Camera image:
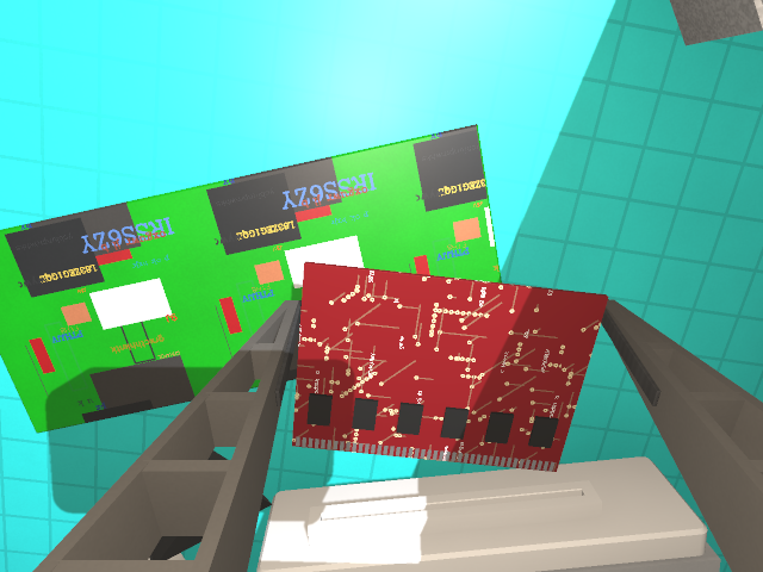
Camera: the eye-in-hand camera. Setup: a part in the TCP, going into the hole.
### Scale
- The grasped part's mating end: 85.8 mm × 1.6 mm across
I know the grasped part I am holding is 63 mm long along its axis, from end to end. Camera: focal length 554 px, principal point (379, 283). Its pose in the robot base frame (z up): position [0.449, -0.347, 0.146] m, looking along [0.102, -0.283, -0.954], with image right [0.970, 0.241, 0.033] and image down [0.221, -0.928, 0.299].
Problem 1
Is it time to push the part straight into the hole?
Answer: Not yet. Swing the part's tail end 11.8 deg left and 4.2 deg away from the camera, pivoting on its leading end. Twist it 2.2 deg counterclockwise, as seen from its tail end. Move the part 7.8 mm right and 0.9 mm towards the camera. Then push it straight in.
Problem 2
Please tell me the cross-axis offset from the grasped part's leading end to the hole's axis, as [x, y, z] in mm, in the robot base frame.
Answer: [7.3, 2.5, 1.6]
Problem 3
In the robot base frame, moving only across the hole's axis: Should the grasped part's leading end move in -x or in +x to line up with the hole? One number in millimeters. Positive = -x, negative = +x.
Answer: -7.3
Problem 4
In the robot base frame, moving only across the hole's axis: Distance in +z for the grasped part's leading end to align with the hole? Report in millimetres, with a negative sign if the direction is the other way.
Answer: 1.6
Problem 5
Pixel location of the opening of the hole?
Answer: (452, 504)
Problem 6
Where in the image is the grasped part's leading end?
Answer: (425, 458)
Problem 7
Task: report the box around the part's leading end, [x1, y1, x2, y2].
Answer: [298, 444, 550, 471]
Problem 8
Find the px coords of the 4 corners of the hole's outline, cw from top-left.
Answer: (324, 513), (578, 489), (582, 494), (323, 519)
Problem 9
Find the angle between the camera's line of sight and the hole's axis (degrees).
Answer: 50.4 deg
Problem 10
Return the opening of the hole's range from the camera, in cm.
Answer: 19.8 cm
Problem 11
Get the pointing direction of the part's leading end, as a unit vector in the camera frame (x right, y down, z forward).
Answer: [-0.11, 0.92, 0.38]
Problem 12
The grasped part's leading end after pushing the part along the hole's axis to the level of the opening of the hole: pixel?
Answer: (428, 503)
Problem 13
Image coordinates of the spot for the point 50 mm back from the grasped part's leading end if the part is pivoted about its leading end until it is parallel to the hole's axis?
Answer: (414, 313)
